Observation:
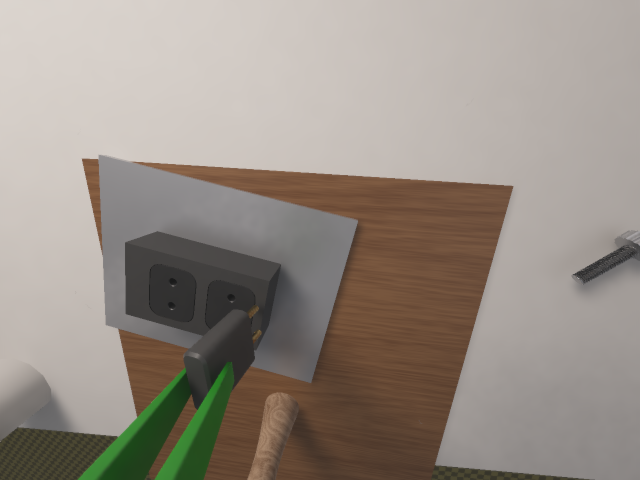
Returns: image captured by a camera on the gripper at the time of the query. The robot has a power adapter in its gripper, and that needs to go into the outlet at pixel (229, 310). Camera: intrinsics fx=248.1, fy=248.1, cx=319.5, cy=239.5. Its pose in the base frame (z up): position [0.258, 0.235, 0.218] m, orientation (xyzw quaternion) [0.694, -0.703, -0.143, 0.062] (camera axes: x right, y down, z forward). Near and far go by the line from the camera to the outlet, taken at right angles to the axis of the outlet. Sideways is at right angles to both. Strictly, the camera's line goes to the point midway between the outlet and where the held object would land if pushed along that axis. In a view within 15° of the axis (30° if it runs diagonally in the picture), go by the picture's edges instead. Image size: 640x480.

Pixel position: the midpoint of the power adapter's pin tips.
[257, 319]

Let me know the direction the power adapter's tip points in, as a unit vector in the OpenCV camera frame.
[0.30, -0.30, 0.91]

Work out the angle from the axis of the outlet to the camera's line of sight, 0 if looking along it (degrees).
41

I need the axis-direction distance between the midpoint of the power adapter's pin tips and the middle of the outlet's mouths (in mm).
2

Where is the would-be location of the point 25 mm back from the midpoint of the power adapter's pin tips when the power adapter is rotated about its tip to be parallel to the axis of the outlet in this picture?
[242, 345]

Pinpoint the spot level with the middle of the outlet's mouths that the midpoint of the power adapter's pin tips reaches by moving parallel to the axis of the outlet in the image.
[259, 317]

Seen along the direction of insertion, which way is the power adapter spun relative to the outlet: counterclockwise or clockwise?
It's spun counterclockwise.

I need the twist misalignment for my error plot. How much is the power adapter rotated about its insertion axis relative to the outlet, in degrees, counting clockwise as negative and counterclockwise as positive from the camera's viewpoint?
14°

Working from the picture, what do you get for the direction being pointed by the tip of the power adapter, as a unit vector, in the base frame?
[0.02, -0.19, -0.98]

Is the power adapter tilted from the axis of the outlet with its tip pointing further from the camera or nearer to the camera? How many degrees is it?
8° nearer

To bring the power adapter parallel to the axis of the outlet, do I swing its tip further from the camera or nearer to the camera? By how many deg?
8° further

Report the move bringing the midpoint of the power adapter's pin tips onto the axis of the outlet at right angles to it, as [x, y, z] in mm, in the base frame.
[5.1, 20.3, 0.0]

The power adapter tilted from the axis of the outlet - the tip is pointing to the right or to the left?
Right

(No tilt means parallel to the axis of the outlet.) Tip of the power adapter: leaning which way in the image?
Right

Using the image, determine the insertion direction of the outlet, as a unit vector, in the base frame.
[0.00, 0.00, -1.00]

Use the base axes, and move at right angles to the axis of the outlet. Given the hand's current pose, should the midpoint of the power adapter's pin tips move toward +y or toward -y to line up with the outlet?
+y
